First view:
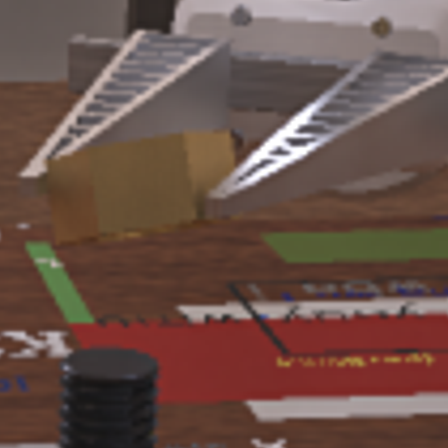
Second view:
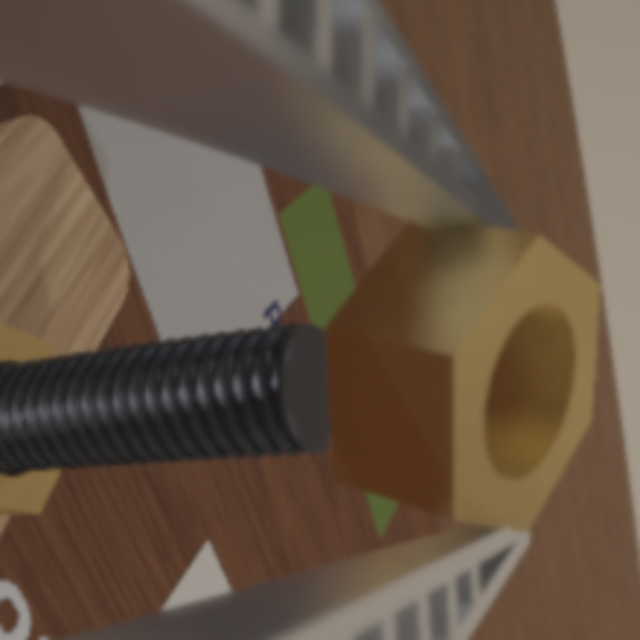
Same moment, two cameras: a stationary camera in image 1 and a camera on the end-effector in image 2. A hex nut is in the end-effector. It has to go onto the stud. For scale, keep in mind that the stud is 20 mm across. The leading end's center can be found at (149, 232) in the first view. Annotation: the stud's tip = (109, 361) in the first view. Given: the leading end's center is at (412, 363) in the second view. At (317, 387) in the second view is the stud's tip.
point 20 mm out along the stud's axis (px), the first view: (112, 260)
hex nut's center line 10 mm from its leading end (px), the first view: (141, 181)
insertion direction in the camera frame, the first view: [0.00, 0.95, 0.32]
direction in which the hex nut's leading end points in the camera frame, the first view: [0.15, 0.99, 0.01]
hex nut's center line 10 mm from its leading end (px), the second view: (481, 379)
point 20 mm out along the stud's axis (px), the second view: (445, 378)
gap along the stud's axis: 22 mm
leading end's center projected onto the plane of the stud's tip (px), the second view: (259, 376)
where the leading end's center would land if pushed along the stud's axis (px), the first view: (145, 338)
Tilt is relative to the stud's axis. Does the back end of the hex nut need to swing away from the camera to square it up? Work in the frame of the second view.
Yes
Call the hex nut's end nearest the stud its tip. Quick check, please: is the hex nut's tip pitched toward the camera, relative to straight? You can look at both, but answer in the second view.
No
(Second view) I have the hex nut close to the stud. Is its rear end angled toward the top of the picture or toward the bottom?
Bottom
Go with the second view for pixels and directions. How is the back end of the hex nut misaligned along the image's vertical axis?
Tilted down
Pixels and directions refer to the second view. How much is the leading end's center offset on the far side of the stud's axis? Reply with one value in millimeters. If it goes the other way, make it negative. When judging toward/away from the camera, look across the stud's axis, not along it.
-16
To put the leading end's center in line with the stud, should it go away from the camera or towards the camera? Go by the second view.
away
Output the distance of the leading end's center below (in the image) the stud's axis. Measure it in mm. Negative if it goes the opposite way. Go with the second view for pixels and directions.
-2
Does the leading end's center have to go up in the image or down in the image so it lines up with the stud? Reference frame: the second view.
down
